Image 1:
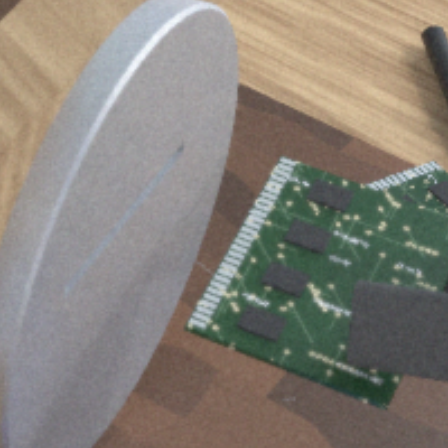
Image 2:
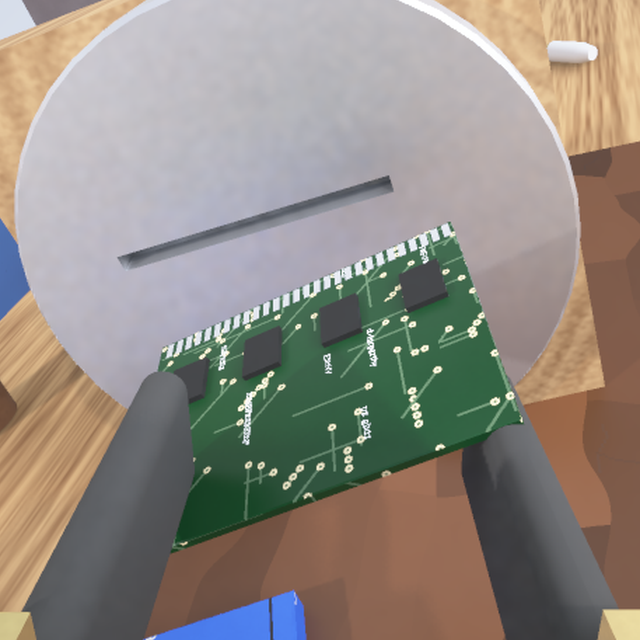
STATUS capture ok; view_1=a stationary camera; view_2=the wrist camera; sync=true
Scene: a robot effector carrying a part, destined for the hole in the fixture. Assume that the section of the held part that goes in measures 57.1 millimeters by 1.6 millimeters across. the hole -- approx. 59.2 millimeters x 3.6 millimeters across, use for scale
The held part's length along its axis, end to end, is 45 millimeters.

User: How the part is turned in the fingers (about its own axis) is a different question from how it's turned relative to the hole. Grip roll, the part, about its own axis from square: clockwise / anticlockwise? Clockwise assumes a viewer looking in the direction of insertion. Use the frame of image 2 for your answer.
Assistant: anticlockwise
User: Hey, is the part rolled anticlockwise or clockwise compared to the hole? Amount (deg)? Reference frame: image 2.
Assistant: anticlockwise, 7.4°
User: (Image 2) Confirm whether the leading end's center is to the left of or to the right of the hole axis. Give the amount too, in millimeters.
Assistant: right, 12 mm
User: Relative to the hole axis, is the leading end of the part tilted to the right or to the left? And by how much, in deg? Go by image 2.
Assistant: left, 5.0°
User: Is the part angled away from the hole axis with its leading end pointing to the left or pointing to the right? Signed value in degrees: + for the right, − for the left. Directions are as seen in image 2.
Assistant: -5.0
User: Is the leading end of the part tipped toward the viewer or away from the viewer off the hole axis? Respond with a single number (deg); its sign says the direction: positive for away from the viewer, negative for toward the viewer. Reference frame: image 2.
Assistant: -1.3
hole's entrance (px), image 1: [126, 216]
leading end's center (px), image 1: [233, 239]
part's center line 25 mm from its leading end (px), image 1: [340, 280]
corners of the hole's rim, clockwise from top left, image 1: [184, 140], [182, 153], [64, 298], [65, 286]
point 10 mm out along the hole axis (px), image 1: [167, 231]
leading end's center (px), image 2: [301, 290]
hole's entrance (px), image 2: [250, 225]
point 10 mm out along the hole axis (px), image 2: [243, 250]
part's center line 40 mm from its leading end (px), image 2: [304, 467]
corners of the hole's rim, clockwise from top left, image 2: [116, 257], [388, 175], [394, 191], [125, 271]
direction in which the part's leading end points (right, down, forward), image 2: [-0.06, -0.59, 0.80]
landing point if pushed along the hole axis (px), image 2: [308, 231]
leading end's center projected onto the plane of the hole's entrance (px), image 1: [145, 207]
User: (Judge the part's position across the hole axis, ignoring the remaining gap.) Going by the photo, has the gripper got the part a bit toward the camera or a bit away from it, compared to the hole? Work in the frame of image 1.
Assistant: A bit away from the camera, 11 mm.
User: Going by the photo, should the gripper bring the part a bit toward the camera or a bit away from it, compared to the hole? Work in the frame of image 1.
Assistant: A bit toward the camera, 11 mm.
